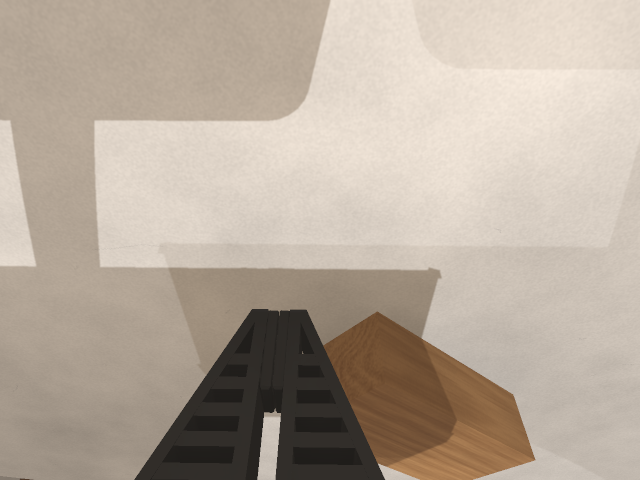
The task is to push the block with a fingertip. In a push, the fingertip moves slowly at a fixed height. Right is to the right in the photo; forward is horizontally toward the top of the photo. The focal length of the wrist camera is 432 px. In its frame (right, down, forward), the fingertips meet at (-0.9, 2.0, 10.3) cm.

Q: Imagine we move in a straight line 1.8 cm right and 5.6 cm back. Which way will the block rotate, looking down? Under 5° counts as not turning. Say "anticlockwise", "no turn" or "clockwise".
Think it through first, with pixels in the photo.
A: The push goes from (280, 323) to (347, 427).
In the photo, it goes mostly down.
The center of mass is at (414, 410). Projected to the push's height, it's at (417, 432).
The push's line passes left of the center of mass.
Pushing down, left of the center of mass, turns it counterclockwise.
Answer: anticlockwise

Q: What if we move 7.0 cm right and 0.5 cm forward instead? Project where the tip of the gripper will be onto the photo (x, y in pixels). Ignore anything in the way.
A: (580, 313)
